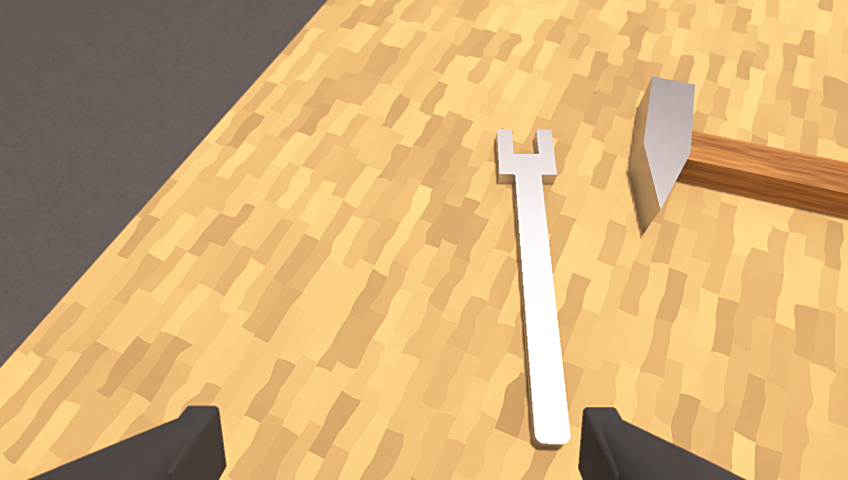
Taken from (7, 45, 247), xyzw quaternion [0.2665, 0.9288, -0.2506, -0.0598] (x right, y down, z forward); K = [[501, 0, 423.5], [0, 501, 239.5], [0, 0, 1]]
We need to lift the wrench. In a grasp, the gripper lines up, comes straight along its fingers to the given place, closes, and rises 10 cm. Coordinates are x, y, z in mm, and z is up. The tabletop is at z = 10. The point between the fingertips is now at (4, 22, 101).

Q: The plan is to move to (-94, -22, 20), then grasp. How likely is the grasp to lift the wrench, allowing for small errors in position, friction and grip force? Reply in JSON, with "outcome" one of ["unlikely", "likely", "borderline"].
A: {"outcome": "likely"}

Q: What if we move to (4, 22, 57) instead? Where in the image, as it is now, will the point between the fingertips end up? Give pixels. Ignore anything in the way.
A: (408, 457)

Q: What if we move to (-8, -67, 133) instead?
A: (278, 133)
